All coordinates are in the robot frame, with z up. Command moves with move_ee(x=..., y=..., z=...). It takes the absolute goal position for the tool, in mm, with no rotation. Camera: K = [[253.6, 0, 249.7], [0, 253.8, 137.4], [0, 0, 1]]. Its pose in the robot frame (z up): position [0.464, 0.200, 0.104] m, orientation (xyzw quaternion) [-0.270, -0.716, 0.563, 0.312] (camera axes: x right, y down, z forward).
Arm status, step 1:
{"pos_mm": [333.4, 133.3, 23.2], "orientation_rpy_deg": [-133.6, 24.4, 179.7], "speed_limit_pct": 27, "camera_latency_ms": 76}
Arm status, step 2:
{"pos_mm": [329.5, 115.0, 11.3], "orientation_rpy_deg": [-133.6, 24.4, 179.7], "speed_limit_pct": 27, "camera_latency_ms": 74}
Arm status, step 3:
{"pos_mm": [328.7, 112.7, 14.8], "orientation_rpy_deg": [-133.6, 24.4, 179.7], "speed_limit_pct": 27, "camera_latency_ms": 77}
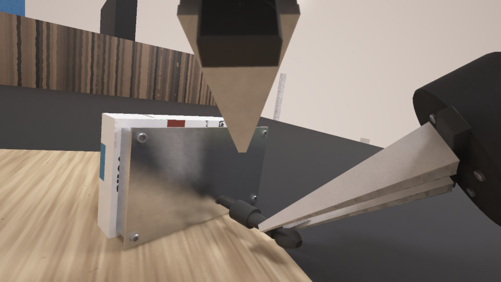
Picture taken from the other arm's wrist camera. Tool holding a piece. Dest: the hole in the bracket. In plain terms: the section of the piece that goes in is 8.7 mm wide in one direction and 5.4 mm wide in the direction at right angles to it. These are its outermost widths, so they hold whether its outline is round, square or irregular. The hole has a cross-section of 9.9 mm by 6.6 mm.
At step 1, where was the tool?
[333.4, 133.3, 23.2]
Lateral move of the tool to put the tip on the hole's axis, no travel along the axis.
move_ee(x=328.7, y=112.7, z=14.8)
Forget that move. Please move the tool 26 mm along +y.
move_ee(x=328.7, y=138.7, z=14.8)
